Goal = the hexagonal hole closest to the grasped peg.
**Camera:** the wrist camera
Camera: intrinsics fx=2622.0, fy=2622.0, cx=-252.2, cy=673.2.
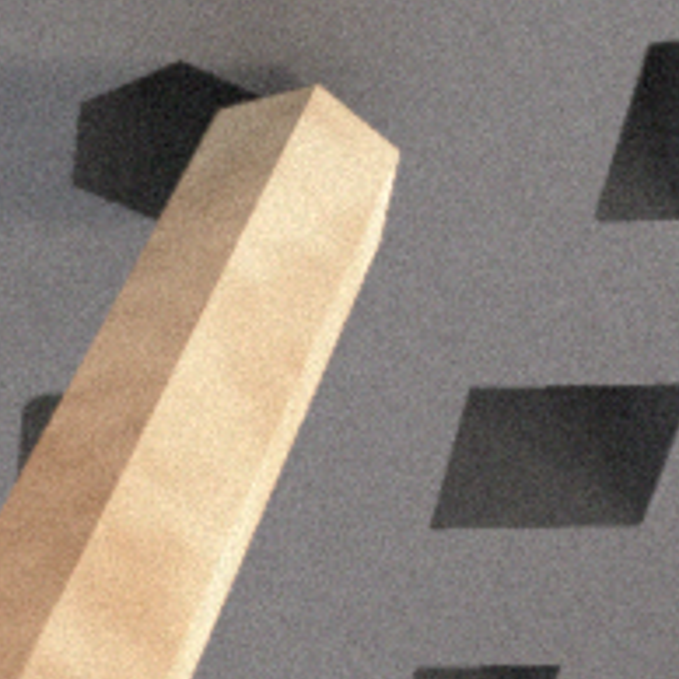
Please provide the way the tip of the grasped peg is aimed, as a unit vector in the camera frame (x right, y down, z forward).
[0.39, -0.63, 0.67]
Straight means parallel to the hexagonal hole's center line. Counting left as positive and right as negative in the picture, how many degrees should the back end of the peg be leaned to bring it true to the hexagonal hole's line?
-19°
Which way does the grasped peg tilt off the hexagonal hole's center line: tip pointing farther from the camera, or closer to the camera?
farther
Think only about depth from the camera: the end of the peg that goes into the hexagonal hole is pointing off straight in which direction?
Away from the camera
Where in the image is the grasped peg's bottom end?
(301, 172)
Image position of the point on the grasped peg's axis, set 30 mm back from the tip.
(111, 563)
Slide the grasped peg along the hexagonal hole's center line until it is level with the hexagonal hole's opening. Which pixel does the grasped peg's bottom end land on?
(296, 142)
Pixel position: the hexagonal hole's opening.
(169, 143)
